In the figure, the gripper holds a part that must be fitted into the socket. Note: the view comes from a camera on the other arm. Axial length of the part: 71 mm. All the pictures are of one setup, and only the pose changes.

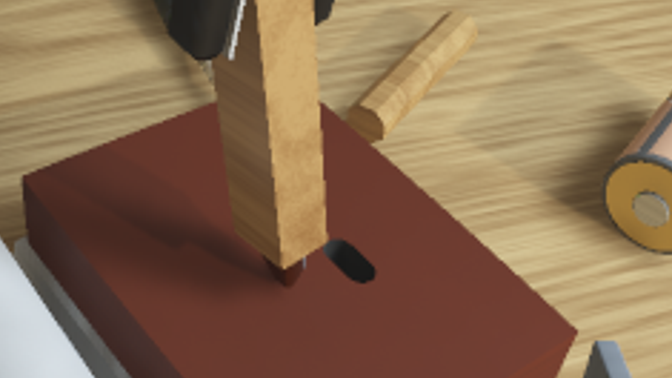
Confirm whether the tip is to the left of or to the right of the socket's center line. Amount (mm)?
Left, 11 mm
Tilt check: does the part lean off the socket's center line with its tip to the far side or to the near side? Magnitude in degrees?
0°
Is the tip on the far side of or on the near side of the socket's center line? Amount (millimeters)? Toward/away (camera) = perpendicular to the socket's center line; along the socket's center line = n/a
Near side, 9 mm
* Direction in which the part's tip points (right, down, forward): [0.09, 0.68, 0.73]

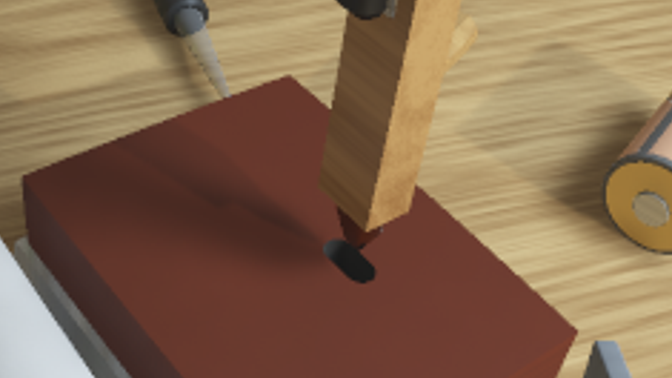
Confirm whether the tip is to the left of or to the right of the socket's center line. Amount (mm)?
0 mm
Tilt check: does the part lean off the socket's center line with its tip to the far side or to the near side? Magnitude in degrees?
0°
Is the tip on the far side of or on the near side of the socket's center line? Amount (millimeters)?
0 mm
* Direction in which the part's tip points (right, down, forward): [-0.09, 0.65, 0.76]

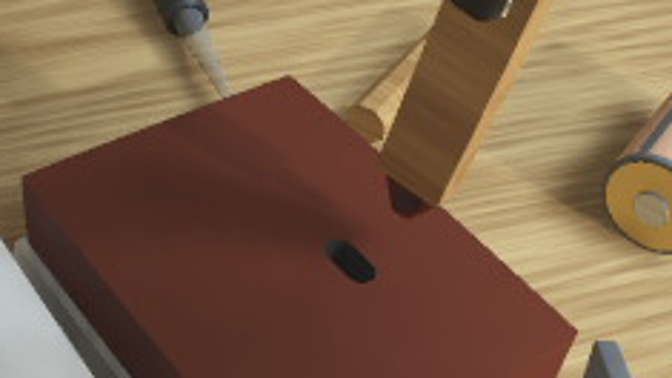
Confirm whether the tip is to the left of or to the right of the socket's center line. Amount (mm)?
Right, 7 mm
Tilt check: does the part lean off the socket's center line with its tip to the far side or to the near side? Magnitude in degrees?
Far side, 4°
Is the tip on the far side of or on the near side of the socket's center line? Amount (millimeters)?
Far side, 7 mm
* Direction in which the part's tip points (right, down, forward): [-0.19, 0.56, 0.81]

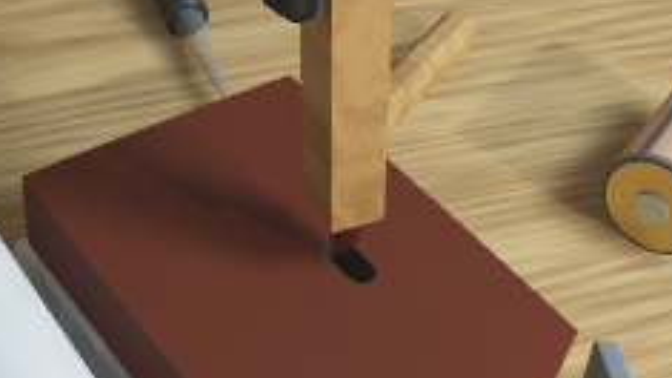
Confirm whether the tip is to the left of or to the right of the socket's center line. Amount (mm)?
Left, 2 mm
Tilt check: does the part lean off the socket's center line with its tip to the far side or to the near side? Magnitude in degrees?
Near side, 2°
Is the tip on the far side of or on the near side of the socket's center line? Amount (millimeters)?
Far side, 1 mm
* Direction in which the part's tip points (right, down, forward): [0.04, 0.70, 0.71]

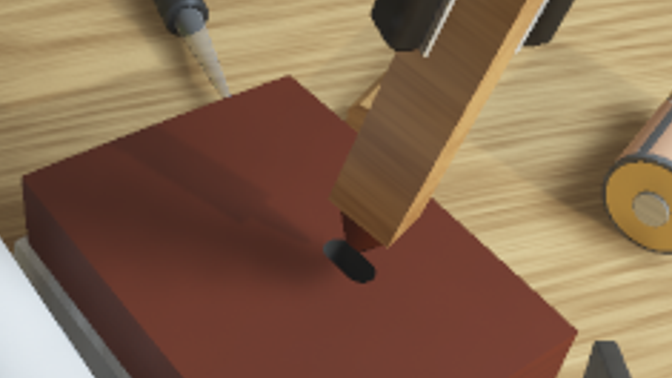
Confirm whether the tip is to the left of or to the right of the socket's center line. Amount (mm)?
0 mm
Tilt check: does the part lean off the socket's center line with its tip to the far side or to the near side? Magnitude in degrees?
Far side, 7°
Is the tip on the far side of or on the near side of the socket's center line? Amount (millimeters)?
Near side, 2 mm
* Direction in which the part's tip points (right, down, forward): [-0.22, 0.51, 0.83]

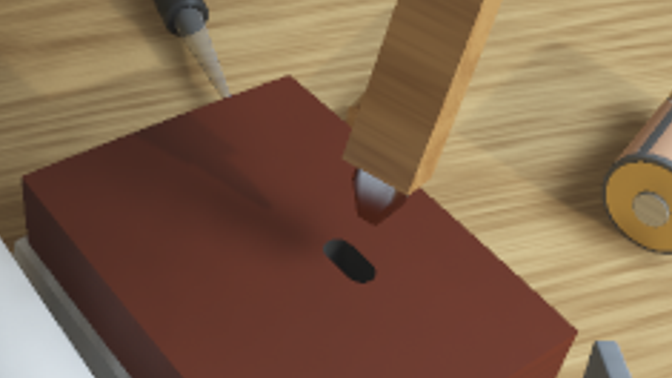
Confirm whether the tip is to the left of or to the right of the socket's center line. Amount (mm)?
Right, 2 mm
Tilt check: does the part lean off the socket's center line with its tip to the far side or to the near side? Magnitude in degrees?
Near side, 12°
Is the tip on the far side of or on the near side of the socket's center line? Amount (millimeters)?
0 mm
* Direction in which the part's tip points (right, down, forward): [-0.25, 0.76, 0.60]

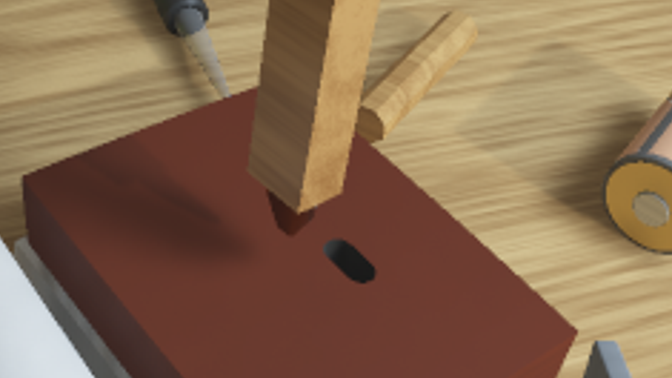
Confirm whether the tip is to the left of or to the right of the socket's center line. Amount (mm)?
Left, 13 mm
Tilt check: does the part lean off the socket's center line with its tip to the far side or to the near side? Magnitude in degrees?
Near side, 3°
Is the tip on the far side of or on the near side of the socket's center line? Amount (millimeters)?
Near side, 3 mm
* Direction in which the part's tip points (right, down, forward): [-0.10, 0.69, 0.72]

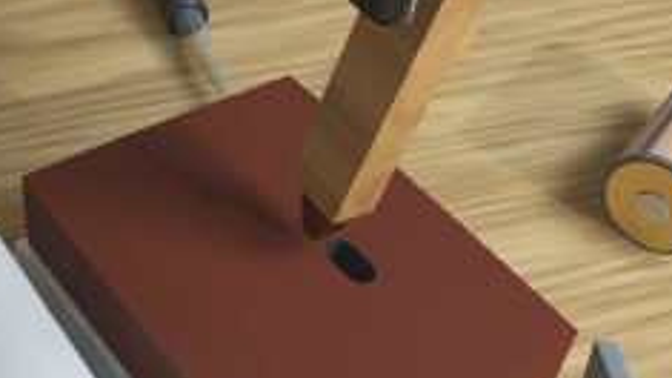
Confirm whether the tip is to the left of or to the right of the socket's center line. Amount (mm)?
Left, 8 mm
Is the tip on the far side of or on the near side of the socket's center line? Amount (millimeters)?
Far side, 2 mm
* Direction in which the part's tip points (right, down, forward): [-0.29, 0.62, 0.73]
